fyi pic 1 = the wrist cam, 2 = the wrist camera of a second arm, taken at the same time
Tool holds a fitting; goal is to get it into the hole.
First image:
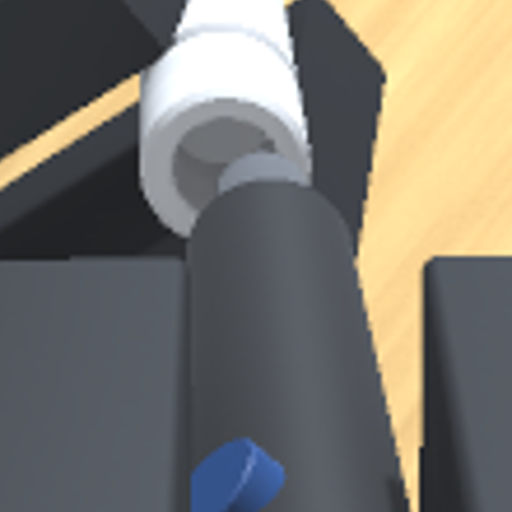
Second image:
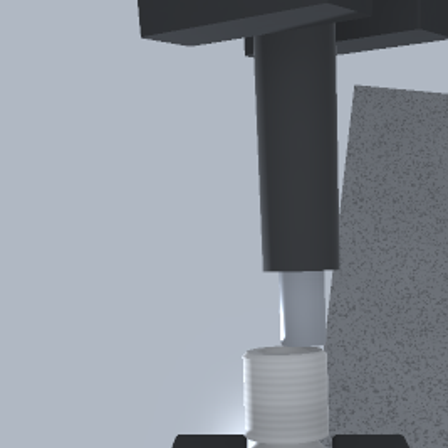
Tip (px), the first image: (261, 194)
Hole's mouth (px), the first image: (225, 170)
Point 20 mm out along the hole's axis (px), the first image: (243, 373)
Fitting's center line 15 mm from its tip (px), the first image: (279, 342)
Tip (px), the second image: (303, 344)
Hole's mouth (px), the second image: (284, 350)
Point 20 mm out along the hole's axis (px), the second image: (277, 128)
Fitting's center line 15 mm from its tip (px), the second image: (298, 179)
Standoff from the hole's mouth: 0.4 mm
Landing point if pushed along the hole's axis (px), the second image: (303, 348)
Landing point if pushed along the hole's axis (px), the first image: (261, 190)
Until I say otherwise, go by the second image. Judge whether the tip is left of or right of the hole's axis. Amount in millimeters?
1.8 mm right
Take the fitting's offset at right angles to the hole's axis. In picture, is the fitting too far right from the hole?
Yes
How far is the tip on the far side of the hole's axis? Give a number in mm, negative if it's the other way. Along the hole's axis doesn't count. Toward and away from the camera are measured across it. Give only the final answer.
0.7
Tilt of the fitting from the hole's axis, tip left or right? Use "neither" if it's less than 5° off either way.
neither
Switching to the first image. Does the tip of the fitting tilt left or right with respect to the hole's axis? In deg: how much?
0.0°
